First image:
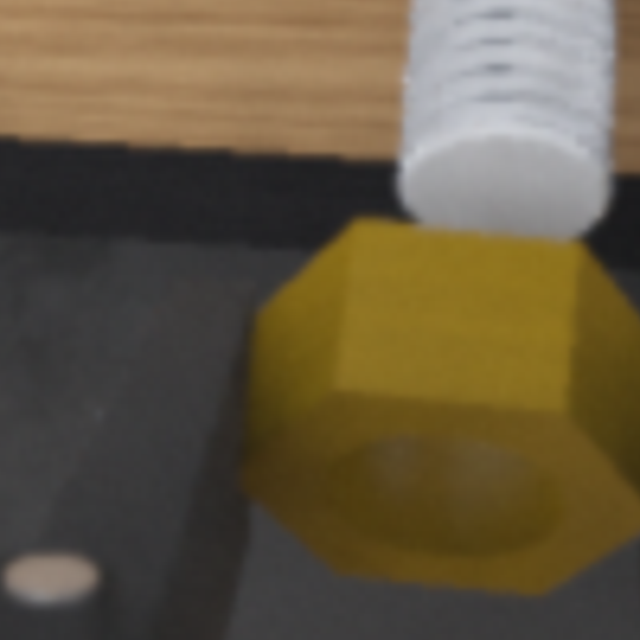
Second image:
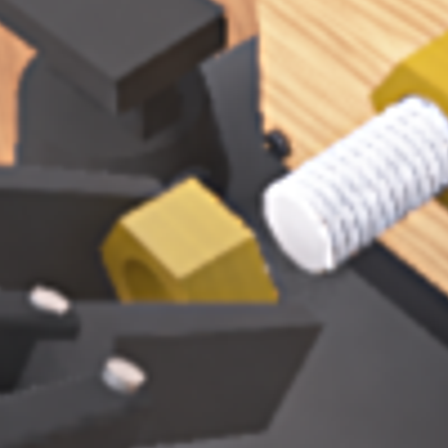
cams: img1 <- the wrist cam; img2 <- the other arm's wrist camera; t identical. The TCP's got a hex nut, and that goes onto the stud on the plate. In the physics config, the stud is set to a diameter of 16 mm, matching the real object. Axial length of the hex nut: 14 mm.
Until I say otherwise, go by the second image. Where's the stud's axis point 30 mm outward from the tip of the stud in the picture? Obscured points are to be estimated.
(144,332)

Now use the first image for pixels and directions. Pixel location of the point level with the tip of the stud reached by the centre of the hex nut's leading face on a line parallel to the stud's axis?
(470,195)

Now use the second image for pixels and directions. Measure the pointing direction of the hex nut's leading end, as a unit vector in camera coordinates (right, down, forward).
[0.80, -0.47, 0.39]

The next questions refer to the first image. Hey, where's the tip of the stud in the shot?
(504,195)

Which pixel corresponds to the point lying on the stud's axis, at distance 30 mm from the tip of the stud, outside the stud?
(486,559)

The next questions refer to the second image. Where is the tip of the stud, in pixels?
(296,231)

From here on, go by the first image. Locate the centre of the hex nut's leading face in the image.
(462,331)

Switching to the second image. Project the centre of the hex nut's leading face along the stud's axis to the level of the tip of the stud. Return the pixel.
(285,224)

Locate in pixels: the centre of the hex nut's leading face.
(227,263)

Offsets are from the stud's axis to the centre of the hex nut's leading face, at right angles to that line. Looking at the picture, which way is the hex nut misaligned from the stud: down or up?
Up

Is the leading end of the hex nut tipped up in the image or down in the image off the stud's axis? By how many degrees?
2.3° down

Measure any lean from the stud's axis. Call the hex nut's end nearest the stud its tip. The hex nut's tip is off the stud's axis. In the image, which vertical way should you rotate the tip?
Up

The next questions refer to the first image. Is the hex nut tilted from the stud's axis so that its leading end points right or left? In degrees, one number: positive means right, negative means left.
2.6

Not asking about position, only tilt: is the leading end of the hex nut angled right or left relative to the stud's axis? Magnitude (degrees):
2.6° right
